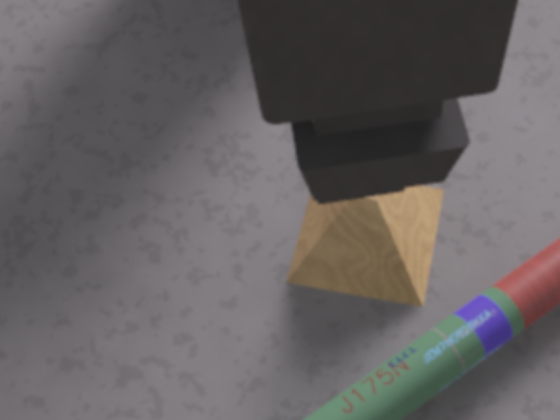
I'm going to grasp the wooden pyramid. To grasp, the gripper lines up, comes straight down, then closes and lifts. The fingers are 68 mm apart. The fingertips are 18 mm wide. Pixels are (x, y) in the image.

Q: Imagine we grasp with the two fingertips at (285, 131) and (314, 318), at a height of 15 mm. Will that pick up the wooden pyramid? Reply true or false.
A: false
